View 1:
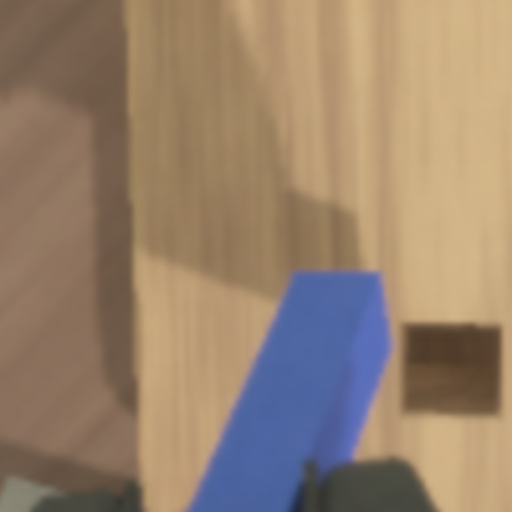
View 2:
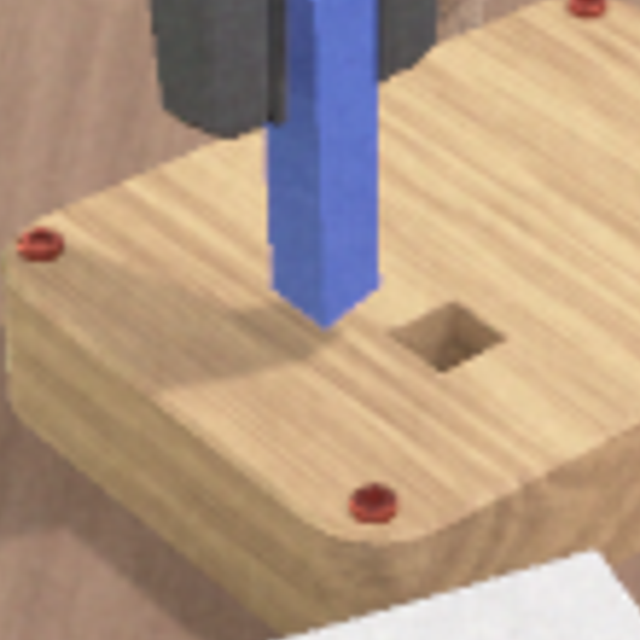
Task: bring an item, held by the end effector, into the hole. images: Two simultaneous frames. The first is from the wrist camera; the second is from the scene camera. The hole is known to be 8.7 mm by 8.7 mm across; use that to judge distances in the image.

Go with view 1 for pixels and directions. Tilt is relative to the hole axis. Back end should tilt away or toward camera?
toward

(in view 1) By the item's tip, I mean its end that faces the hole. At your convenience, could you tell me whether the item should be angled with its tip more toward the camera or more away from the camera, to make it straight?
Away

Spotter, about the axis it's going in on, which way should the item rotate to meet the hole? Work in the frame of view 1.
Clockwise

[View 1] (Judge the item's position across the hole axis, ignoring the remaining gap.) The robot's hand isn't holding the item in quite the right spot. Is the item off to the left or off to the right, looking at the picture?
It's off to the left.

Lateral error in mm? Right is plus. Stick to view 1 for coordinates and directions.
-10 mm

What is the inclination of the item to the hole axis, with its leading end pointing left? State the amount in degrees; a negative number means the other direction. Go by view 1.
-8

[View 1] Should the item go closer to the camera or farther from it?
Farther

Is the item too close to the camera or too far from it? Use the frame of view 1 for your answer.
Too close
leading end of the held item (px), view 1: [343, 309]
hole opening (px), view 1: [451, 370]
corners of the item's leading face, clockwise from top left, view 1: [294, 270], [380, 271], [392, 347], [307, 346]
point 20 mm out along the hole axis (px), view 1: [447, 474]
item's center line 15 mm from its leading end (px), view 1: [302, 411]
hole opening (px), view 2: [446, 334]
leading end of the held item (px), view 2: [325, 288]
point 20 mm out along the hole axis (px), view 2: [448, 169]
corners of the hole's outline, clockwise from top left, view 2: [385, 330], [452, 298], [507, 337], [441, 371]
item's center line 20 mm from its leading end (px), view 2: [321, 153]
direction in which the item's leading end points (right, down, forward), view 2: [-0.06, 0.70, 0.71]
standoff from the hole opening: 6 mm
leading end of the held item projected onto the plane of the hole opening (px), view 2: [325, 333]
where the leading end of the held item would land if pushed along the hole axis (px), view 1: [347, 284]
